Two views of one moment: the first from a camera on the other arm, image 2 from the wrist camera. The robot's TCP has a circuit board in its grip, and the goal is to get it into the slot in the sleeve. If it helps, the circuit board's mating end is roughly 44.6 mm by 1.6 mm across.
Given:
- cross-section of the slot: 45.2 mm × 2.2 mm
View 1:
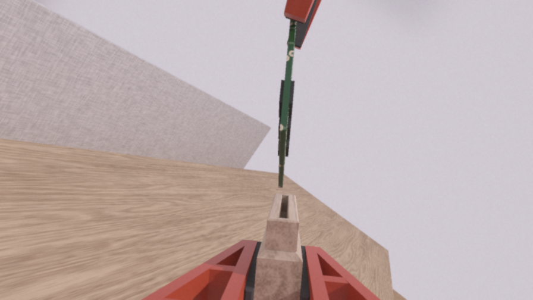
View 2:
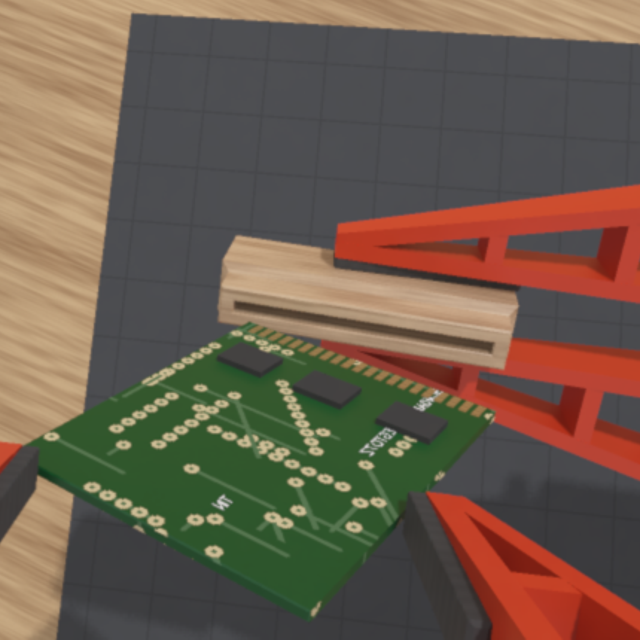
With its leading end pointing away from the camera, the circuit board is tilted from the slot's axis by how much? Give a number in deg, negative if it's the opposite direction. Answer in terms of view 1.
-24
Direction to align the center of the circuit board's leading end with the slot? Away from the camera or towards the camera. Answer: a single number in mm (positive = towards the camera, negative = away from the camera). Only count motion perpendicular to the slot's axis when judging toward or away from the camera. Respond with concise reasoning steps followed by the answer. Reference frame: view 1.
View 1: leading end at (281, 164), slot at (284, 204)
View 2: leading end at (363, 366), slot at (360, 327)
Let g be the gap along the axis, d the offset away from view 1's camera, and s the offset to the right in view 1
s ≈ -1.8 mm
In view 1 it looks 11.2 mm out along the axis: 0.99 g + 0.14 d = 11.2
In view 2 it looks 1.4 mm across the axis (right is positive): -1.0 d + 0.02 s = 1.4
Solving: g = 11.5 mm, d = -1.4 mm
=> -1.4
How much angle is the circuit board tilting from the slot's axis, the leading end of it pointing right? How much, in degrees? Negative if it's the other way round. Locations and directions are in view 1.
0
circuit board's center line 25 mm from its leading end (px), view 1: (287, 91)
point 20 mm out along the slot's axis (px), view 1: (290, 136)
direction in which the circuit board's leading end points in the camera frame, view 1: [-0.10, 0.91, -0.39]
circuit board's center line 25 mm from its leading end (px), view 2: (285, 424)
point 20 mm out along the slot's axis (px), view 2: (353, 378)
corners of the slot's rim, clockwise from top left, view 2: (233, 301), (494, 343), (491, 355), (232, 312)
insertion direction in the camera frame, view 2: [0.22, -0.34, 0.92]
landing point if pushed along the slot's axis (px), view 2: (366, 338)
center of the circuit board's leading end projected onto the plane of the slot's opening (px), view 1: (278, 204)
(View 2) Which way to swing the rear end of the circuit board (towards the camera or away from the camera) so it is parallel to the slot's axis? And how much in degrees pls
1° away
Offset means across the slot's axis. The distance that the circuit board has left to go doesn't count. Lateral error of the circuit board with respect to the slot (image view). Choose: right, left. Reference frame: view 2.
Right
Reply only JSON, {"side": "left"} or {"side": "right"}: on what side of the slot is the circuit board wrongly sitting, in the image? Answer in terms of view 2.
{"side": "right"}
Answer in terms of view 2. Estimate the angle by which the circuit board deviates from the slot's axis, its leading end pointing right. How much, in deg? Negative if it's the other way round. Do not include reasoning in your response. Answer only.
24
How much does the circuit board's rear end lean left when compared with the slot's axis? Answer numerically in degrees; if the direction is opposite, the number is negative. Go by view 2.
24
